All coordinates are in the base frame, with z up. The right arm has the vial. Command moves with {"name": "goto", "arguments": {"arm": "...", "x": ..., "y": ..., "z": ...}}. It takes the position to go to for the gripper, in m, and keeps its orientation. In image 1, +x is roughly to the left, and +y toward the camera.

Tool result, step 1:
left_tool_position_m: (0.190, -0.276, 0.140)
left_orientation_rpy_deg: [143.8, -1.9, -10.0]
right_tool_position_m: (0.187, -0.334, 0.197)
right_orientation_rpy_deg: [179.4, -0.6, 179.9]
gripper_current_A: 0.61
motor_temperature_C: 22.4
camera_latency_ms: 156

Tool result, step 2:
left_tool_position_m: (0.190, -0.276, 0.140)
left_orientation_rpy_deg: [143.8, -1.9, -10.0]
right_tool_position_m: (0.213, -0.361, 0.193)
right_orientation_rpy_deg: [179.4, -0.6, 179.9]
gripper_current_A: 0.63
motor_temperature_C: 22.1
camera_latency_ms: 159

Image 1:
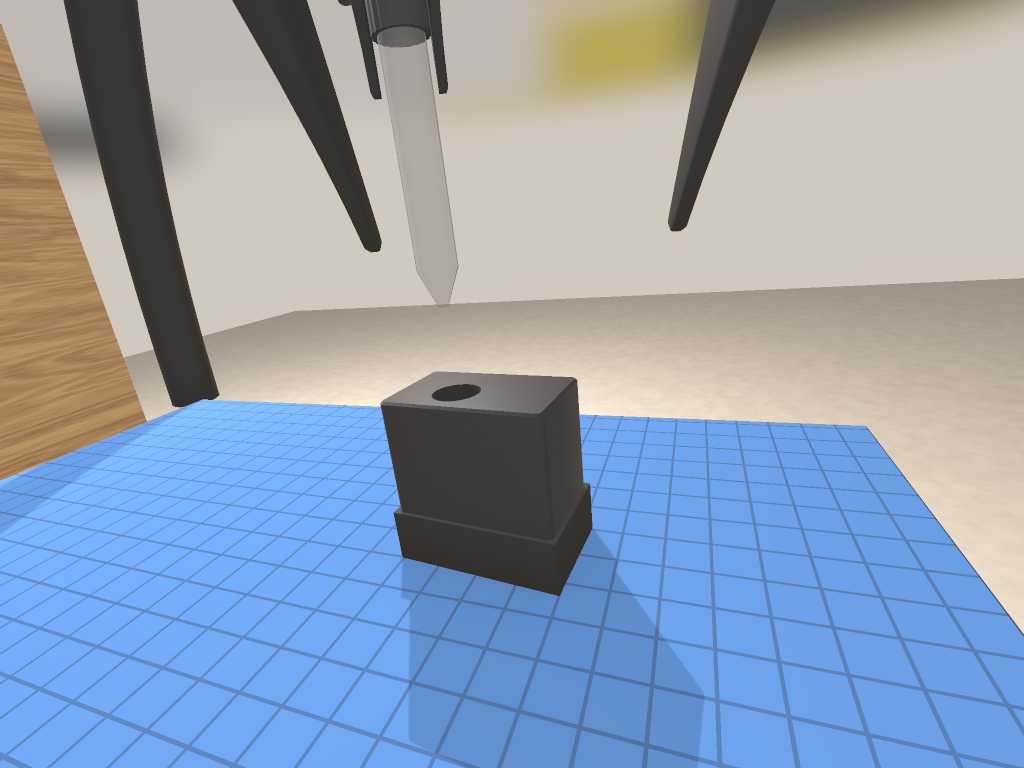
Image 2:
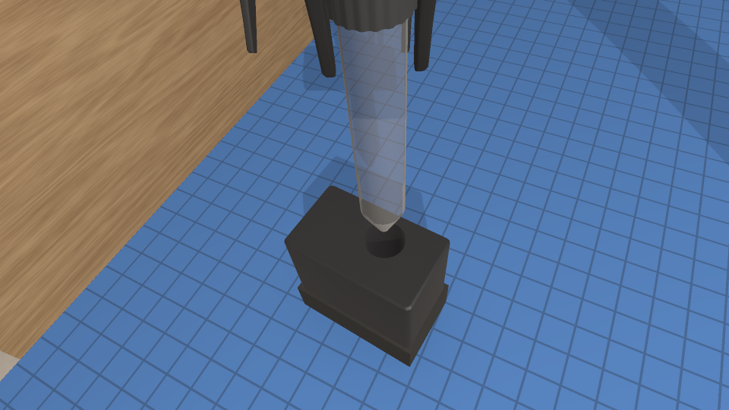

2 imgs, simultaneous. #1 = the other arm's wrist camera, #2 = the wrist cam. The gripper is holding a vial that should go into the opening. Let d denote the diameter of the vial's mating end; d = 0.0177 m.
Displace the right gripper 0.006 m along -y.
{"name": "goto", "arguments": {"arm": "right", "x": 0.213, "y": -0.367, "z": 0.193}}
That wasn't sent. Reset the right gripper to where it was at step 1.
{"name": "goto", "arguments": {"arm": "right", "x": 0.187, "y": -0.334, "z": 0.197}}
